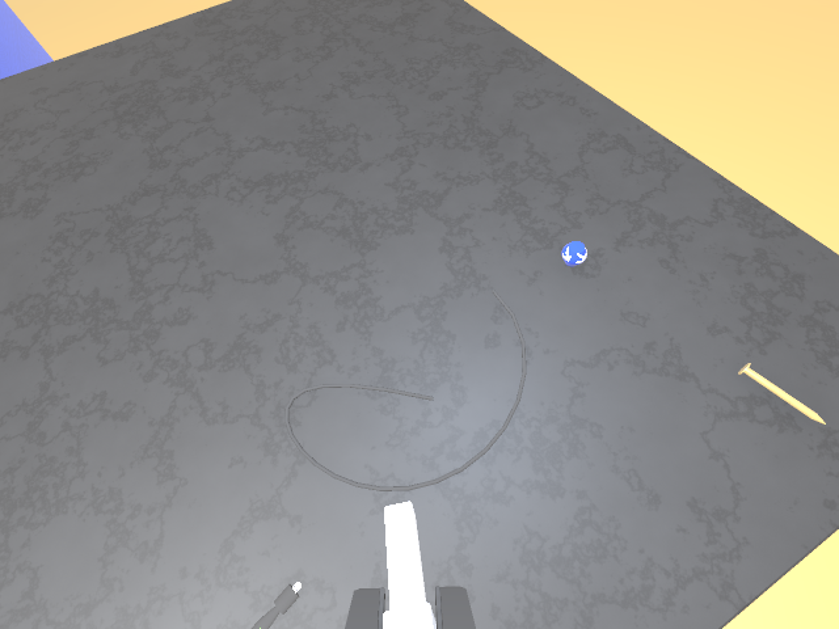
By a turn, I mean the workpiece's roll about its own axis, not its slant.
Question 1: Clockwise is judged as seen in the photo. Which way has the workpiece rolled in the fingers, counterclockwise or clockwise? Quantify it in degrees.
9.5° counterclockwise

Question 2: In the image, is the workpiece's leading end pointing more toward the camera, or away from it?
away
